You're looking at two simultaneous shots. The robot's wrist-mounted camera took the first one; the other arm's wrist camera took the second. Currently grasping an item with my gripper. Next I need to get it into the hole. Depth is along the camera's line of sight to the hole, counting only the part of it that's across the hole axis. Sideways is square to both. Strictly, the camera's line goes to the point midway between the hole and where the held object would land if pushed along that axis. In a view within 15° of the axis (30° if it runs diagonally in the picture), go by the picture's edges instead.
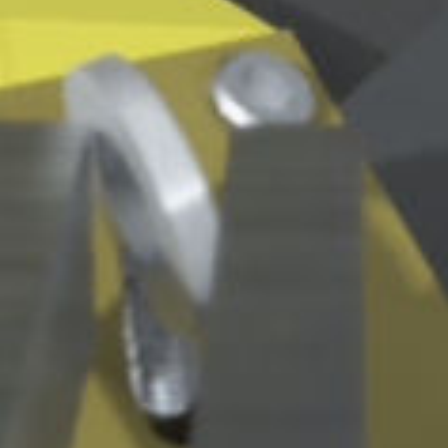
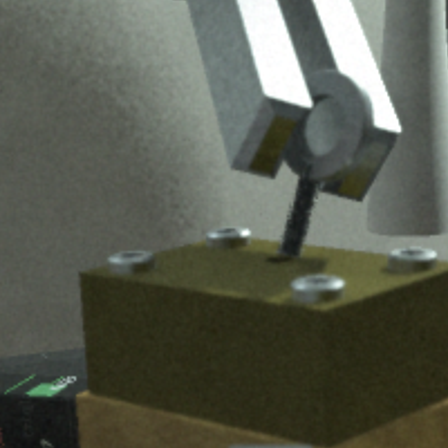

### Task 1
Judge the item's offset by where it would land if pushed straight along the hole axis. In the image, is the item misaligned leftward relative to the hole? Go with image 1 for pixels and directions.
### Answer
Yes
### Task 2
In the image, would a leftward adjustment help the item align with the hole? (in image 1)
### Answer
No
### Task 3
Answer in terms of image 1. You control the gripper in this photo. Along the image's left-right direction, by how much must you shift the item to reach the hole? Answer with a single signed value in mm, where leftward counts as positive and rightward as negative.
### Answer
-1.5 mm
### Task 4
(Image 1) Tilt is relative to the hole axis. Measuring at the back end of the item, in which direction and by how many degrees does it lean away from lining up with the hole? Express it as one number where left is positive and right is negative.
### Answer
+17°
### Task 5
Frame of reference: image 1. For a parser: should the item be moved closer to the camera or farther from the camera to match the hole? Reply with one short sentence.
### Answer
It should be moved closer to the camera.
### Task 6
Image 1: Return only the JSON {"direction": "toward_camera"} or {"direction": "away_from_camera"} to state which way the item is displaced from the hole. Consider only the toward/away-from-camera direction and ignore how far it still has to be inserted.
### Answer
{"direction": "away_from_camera"}
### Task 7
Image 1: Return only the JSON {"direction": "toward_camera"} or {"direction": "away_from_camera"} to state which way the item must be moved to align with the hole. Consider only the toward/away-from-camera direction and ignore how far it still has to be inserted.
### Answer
{"direction": "toward_camera"}
